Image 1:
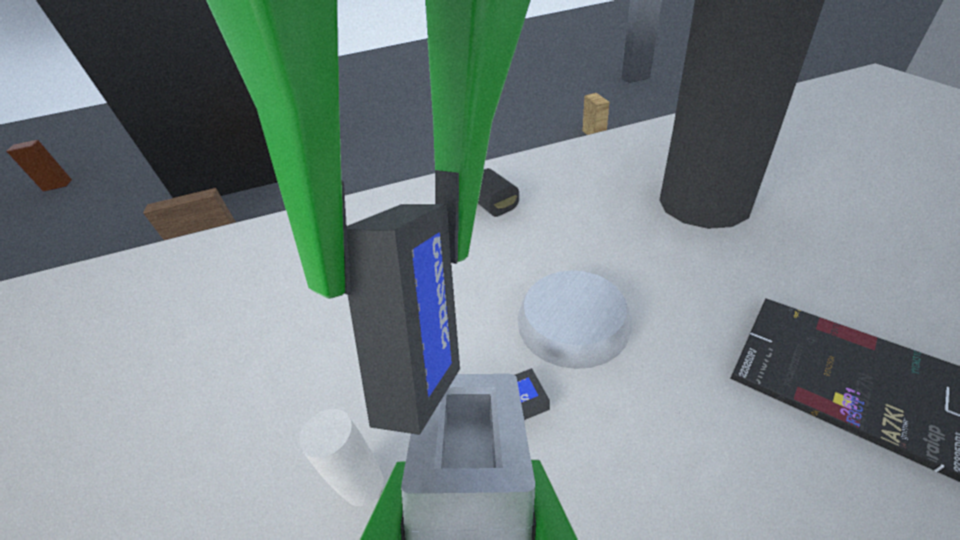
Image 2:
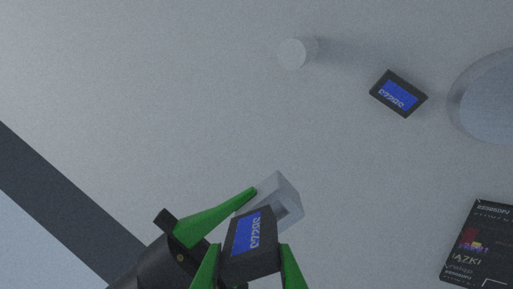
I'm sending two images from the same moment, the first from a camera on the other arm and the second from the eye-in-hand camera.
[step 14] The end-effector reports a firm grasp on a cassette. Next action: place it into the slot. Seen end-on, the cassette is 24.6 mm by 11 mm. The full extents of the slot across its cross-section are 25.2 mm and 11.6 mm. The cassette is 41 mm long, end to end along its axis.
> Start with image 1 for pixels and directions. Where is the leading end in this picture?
(419, 396)

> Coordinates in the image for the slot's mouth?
(468, 422)

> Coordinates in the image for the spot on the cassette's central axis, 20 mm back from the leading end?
(409, 313)

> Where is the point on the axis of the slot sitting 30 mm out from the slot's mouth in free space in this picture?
(468, 307)

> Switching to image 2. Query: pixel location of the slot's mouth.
(268, 219)

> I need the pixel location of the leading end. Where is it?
(253, 218)

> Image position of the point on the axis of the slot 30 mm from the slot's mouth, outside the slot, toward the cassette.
(269, 254)

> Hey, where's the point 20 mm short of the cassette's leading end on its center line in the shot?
(251, 239)

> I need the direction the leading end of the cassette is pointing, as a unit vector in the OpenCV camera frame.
[0.04, -0.23, 0.97]

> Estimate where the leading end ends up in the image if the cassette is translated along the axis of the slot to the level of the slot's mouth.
(254, 209)

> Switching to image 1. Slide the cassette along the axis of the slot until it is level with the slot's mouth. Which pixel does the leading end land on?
(421, 429)

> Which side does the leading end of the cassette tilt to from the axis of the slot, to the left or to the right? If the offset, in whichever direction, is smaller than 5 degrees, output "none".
none

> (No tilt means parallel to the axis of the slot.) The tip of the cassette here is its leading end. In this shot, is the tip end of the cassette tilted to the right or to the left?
It's tilted to the right.

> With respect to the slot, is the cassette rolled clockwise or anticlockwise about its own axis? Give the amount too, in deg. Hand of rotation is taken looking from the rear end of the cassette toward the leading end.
clockwise, 17.4 degrees

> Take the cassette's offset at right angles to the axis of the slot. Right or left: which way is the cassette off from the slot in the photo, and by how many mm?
Left, 11.0 mm

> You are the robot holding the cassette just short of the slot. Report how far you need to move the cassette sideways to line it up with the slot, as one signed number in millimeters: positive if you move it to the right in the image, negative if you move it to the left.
+11.0 mm

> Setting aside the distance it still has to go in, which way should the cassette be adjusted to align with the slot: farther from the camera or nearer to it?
Farther

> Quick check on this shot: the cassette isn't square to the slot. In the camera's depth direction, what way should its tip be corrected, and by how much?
Away from the camera, 3.0°

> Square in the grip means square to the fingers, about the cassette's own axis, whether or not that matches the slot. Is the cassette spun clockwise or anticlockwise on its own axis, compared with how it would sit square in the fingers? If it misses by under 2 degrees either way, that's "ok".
anticlockwise
